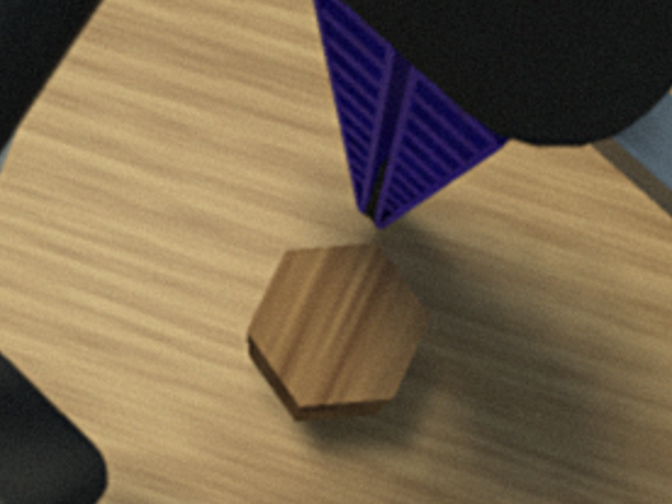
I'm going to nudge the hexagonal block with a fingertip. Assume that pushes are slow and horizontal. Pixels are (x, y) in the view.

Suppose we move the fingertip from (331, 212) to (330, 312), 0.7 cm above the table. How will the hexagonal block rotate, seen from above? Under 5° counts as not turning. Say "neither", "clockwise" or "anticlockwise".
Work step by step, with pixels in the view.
In the view, it goes mostly down.
The center of mass is at (333, 337). Projected to the push's height, it's at (330, 344).
The push's line passes through the center of mass.
Pushing down, through the center of mass, slides it with almost no turn.
Answer: neither
